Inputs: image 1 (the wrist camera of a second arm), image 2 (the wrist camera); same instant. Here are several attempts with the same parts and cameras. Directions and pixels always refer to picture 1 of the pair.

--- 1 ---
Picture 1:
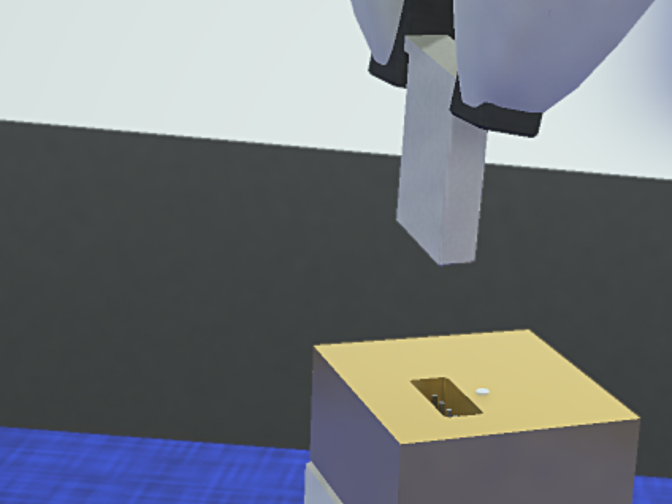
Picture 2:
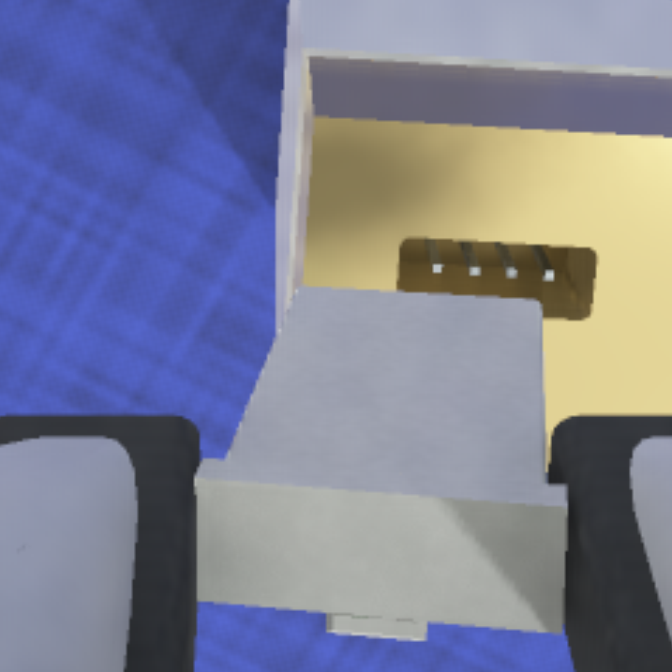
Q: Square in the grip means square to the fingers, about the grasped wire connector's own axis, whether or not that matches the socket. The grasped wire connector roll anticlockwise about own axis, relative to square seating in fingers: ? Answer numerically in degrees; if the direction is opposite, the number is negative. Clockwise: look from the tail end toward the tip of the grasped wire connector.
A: 0

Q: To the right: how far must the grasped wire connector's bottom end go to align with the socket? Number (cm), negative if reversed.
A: 0.29

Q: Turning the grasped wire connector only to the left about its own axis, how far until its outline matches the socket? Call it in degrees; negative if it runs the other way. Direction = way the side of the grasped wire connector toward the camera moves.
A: 3

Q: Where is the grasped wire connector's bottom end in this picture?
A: (434, 241)

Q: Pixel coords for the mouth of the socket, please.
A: (445, 396)

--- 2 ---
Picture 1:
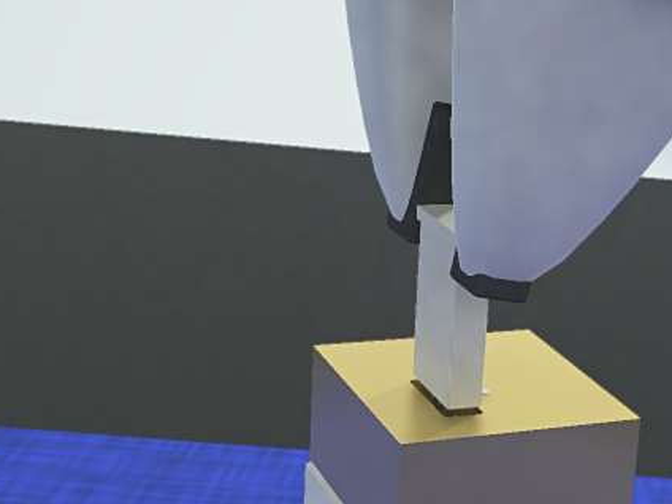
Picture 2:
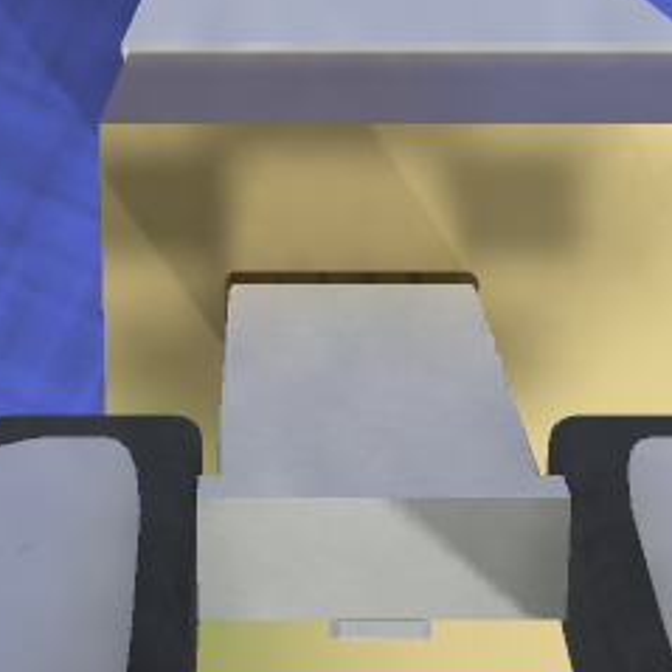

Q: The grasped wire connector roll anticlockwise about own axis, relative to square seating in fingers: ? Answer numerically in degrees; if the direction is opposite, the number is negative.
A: 0

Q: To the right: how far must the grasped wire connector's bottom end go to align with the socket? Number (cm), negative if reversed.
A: 0.00

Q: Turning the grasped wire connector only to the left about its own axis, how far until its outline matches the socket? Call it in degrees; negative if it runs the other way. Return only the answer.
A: 0

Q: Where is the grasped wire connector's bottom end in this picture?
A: (446, 391)

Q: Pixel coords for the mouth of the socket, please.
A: (445, 396)
